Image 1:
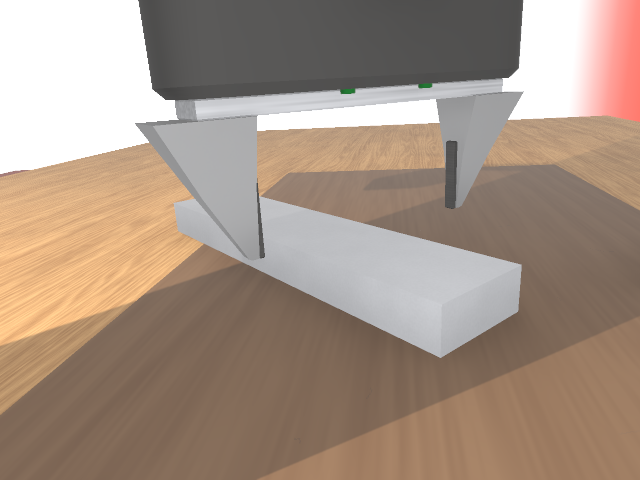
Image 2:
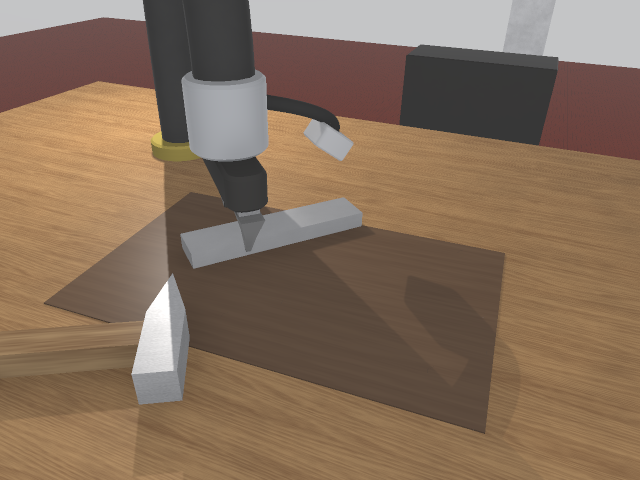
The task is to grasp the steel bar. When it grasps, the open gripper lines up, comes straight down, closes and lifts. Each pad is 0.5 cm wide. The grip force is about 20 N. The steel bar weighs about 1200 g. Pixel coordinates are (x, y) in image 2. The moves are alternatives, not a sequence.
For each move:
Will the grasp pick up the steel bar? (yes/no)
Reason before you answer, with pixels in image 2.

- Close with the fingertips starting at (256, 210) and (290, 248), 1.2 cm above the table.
Way in: clear.
The fingers overlap it by 0.5 cm from their tips.
Width at the pads: 4.2 cm
Once gripped, the pads press on it head-on.
Weight: about 1200 g
Center of mass: (275, 229), 0.4 cm horizontally from the middle of where it's gripped
The pads can hold that.
Answer: yes

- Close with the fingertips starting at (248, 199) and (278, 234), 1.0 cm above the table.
Way in: a finger hits the steel bar at (280, 228).
Answer: no

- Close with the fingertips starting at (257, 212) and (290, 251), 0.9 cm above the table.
Way in: clear.
The fingers overlap it by 0.9 cm from their tips.
Width at the pads: 4.2 cm
Once gripped, the pads press on it head-on.
Weight: about 1200 g
Center of mass: (275, 229), 0.3 cm horizontally from the middle of where it's gripped
The pads can hold that.
Answer: yes

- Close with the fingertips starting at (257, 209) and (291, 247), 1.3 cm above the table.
Way in: clear.
The fingers overlap it by 0.5 cm from their tips.
Width at the pads: 4.2 cm
Once gripped, the pads press on it head-on.
Weight: about 1200 g
Center of mass: (275, 229), 0.3 cm horizontally from the middle of where it's gripped
The pads can hold that.
Answer: yes

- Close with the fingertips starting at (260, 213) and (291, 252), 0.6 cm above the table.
Way in: clear.
The fingers overlap it by 1.2 cm from their tips.
Width at the pads: 4.2 cm
Once gripped, the pads press on it head-on.
Weight: about 1200 g
Center of mass: (275, 229), 0.2 cm horizontally from the middle of where it's gripped
The pads can hold that.
Answer: yes
